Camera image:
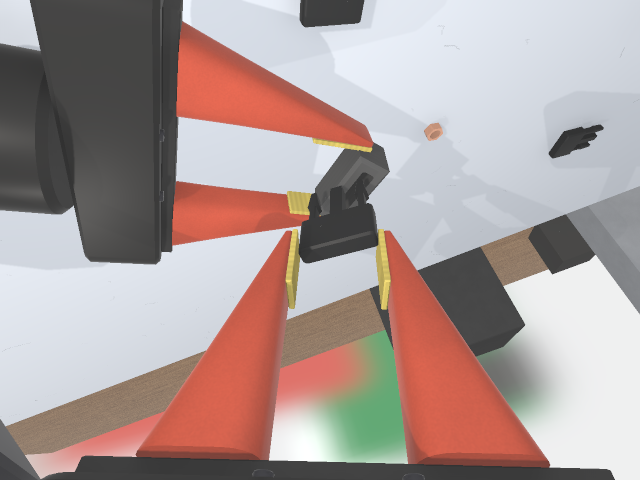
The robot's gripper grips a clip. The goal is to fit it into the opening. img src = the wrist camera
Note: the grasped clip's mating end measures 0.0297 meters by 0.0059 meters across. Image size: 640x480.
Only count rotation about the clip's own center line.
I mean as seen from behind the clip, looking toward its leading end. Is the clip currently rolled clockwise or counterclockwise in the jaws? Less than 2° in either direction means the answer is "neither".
counterclockwise
